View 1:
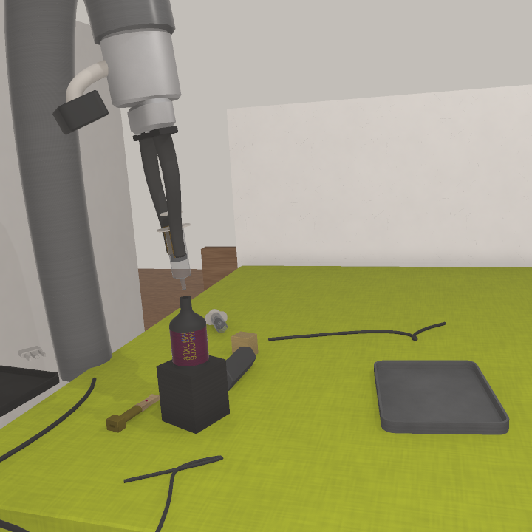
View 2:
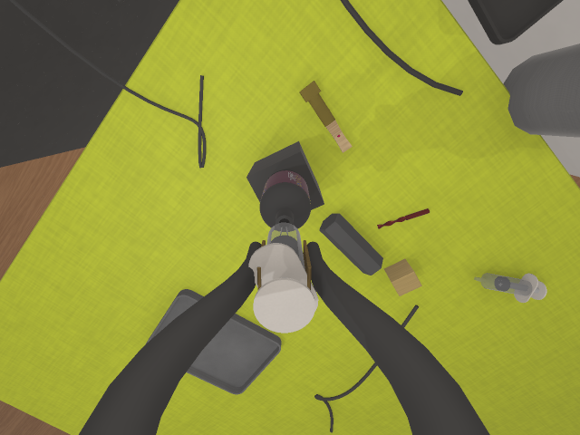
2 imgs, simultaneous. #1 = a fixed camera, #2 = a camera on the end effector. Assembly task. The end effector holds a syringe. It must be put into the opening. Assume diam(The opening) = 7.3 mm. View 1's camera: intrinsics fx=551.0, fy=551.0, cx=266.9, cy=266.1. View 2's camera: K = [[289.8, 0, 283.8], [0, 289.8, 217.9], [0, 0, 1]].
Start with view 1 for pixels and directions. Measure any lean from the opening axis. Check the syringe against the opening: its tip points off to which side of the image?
Right
